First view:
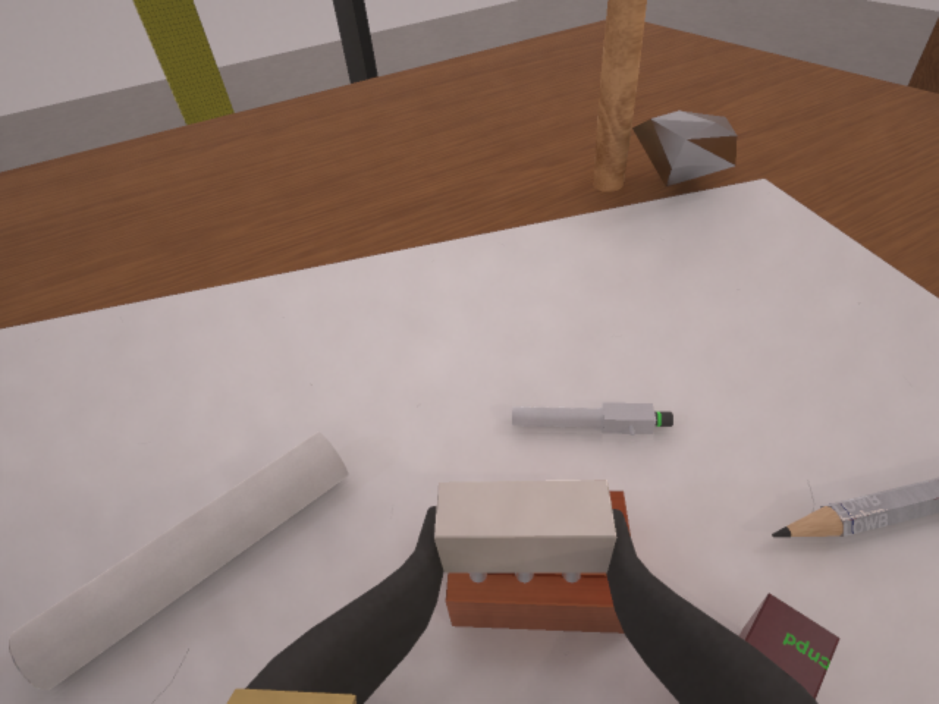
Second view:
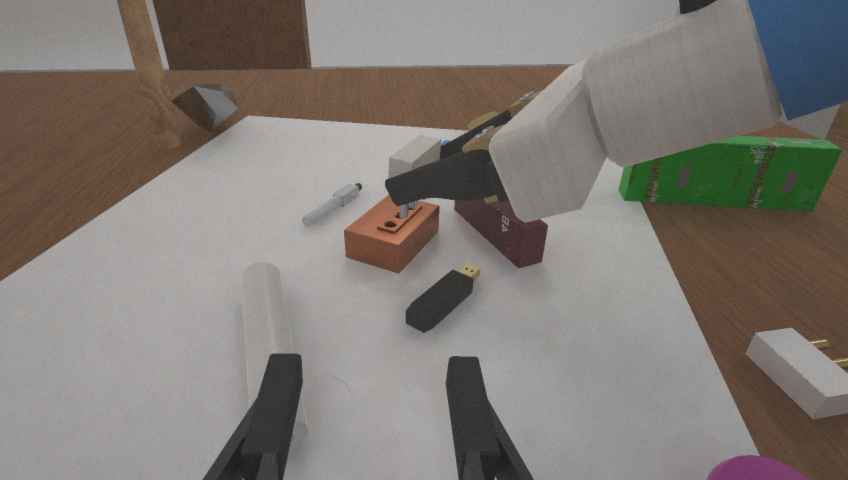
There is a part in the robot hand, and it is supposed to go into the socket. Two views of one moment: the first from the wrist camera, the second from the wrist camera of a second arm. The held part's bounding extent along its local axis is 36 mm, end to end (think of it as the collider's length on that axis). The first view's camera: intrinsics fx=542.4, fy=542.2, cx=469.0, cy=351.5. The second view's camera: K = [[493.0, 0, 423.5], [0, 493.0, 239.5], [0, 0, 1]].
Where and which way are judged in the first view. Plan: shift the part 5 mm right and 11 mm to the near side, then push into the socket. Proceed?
Not yet. That move goes the wrong way. Tilt the part's rear end 3° to the far side, pivoting on its leading end. Move the part 5 mm right and 11 mm to the far side. Then push it straight in.
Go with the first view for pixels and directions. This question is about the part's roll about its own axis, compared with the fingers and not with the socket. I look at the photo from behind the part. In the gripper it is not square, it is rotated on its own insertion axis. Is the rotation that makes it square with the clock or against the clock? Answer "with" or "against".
with
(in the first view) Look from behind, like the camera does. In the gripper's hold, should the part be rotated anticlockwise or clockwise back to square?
It should be rotated clockwise by 2 degrees.
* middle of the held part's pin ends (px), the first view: (524, 573)
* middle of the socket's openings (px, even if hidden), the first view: (541, 553)
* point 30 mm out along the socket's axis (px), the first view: (543, 496)
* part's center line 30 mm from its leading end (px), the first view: (523, 519)
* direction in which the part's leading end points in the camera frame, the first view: [0.08, 0.69, 0.72]
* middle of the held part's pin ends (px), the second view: (413, 206)
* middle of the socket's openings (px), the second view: (400, 215)
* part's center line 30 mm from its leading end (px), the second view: (415, 157)
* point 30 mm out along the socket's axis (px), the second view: (400, 168)
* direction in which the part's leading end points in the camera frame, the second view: [-0.06, 0.84, 0.55]
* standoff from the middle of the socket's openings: 11 mm
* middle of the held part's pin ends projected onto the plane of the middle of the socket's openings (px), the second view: (413, 223)
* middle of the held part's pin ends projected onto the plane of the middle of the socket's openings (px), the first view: (524, 590)
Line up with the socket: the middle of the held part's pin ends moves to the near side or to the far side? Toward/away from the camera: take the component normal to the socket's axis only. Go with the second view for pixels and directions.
far side
